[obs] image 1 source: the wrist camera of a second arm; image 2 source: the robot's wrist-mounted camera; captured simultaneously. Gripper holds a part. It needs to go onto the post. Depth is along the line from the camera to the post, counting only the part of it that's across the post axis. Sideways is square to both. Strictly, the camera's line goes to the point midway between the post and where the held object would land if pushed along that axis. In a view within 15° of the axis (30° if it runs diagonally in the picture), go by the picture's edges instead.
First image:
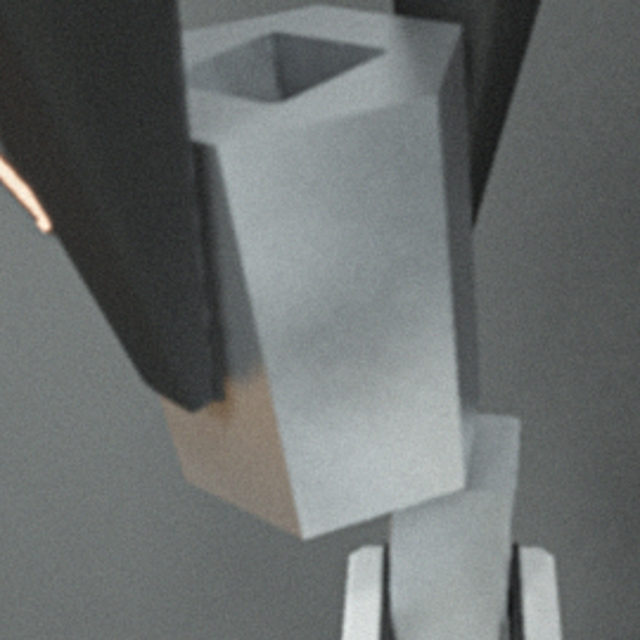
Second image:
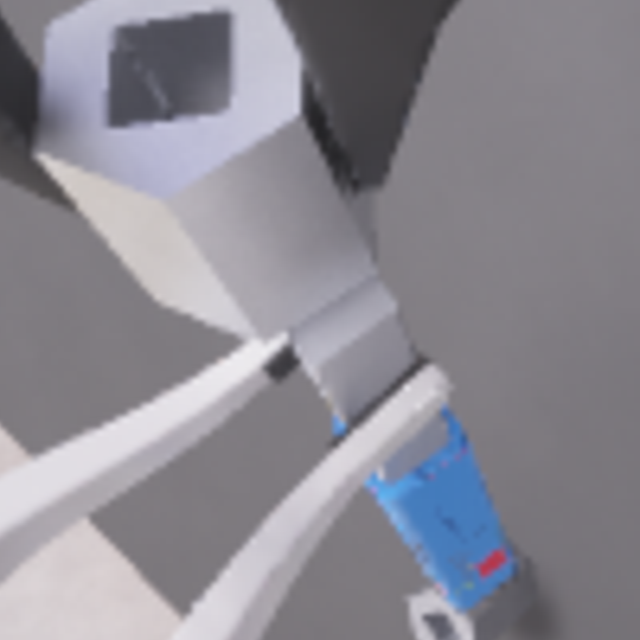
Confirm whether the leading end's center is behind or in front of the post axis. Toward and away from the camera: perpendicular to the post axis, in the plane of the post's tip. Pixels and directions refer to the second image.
Behind
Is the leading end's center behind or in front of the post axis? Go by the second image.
Behind
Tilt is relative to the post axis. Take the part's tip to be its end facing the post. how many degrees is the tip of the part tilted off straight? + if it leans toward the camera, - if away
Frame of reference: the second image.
+5°
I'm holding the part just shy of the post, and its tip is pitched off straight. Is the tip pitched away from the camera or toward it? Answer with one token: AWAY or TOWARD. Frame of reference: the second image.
TOWARD
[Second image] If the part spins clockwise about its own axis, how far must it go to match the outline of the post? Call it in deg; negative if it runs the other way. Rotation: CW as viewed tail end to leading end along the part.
-32
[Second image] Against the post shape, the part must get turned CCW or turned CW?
CCW
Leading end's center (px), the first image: (338, 436)
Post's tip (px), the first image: (455, 449)
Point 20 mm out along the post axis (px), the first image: (460, 267)
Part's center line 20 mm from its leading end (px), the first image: (306, 252)
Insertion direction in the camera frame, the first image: [0.00, 0.73, 0.69]
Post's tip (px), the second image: (327, 299)
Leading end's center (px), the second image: (267, 229)
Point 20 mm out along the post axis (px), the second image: (290, 231)
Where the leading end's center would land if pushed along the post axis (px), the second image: (270, 234)
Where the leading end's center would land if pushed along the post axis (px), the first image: (339, 446)
